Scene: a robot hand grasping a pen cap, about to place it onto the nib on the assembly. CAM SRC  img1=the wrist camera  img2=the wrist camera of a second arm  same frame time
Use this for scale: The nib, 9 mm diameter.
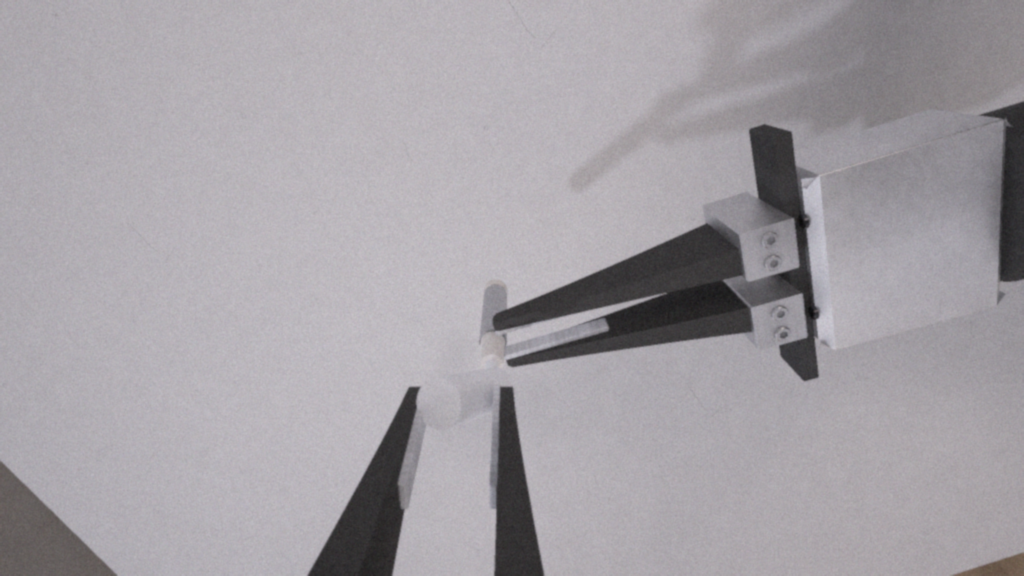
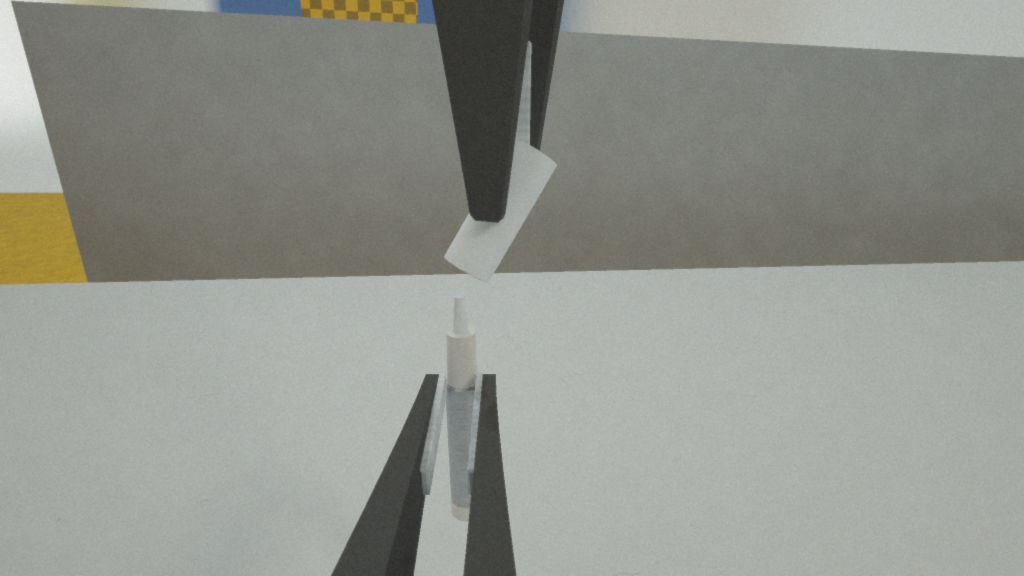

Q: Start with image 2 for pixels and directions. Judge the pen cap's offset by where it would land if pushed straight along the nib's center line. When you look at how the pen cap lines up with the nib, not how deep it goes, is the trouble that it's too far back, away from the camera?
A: No
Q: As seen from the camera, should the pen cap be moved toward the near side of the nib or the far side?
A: far
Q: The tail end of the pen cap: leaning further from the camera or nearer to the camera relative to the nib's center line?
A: Further
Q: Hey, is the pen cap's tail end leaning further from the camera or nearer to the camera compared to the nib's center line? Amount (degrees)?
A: 15 degrees further
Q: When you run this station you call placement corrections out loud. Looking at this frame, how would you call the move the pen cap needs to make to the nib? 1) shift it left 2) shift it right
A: 1
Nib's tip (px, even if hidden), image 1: (490,381)
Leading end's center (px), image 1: (495,388)
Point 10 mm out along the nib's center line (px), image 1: (489,398)
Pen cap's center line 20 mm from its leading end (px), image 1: (465,396)
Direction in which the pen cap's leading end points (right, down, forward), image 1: [0.40, 0.04, 0.91]
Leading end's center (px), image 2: (466,270)
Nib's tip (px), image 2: (459,295)
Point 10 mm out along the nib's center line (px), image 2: (457,261)
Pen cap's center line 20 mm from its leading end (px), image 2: (505,202)
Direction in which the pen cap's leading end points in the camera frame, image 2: [-0.51, 0.86, 0.09]
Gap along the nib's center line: 8.6 mm
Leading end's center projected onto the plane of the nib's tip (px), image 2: (467,300)
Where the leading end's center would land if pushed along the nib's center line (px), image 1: (496,373)
